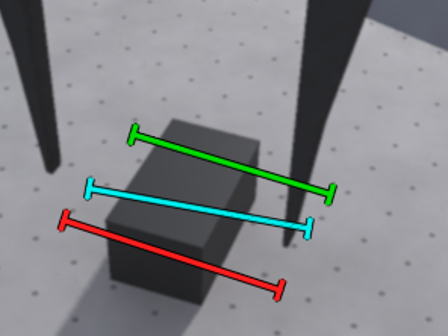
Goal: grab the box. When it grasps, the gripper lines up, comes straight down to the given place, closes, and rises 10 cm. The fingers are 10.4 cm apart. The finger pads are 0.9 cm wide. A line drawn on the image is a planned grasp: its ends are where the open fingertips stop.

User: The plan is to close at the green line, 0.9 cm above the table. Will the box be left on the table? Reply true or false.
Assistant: true
